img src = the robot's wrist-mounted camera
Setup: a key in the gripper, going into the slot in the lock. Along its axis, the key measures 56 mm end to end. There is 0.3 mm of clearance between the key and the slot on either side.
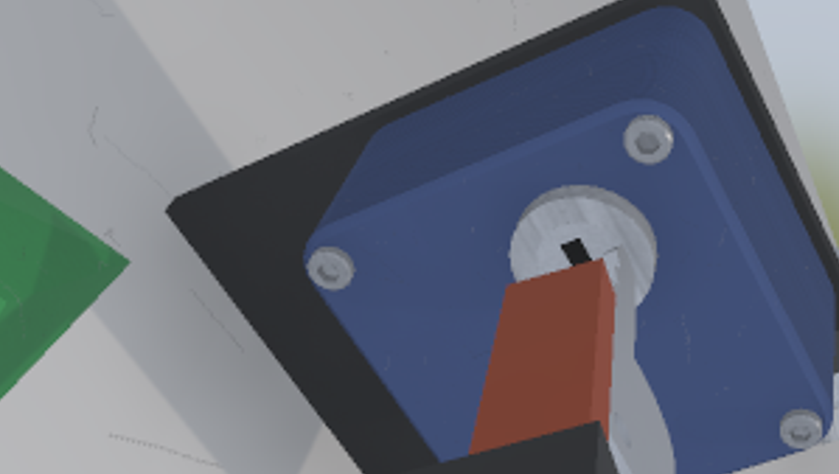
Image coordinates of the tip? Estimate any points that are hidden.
[617, 253]
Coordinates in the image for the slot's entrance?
[581, 262]
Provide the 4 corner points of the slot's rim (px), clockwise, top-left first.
[559, 245], [579, 237], [603, 279], [584, 286]
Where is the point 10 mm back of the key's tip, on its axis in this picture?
[616, 282]
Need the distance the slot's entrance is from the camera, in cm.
19.6 cm
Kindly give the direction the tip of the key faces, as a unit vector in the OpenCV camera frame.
[-0.02, -0.46, 0.89]
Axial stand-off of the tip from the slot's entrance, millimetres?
1.0 mm
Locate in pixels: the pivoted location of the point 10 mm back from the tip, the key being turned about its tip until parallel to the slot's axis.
[607, 292]
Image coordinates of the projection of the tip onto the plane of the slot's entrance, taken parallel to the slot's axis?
[618, 250]
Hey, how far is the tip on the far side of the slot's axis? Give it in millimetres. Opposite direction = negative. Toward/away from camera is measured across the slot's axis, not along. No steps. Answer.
-3.5
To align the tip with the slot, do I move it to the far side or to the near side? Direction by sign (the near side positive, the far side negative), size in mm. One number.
-3.5
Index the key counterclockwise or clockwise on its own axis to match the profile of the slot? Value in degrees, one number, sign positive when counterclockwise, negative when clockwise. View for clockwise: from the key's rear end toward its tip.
0
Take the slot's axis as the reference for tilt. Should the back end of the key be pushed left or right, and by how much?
Left, 4°
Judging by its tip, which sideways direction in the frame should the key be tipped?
Right
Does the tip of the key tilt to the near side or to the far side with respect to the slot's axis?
Far side
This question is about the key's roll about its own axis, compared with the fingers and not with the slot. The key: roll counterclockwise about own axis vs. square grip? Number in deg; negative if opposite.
9
